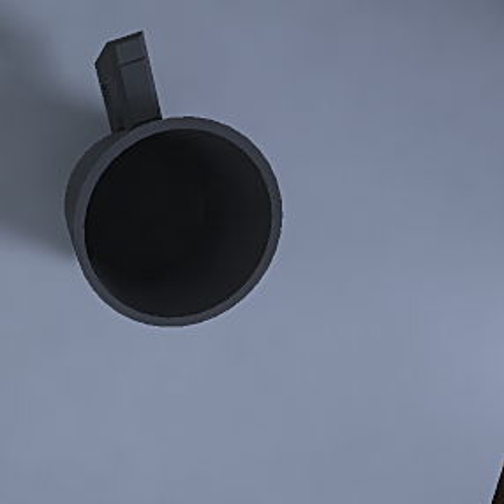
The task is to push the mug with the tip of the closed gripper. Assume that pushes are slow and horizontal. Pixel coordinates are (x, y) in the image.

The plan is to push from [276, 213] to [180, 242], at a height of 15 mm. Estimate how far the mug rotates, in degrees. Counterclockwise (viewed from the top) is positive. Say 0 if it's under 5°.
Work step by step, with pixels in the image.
In the image, it goes mostly left.
The center of mass is at [147, 198]. Projected to the push's height, it's at [140, 195].
The push's line passes below the center of mass.
Pushing left, below the center of mass, turns it clockwise.
Answer: -18
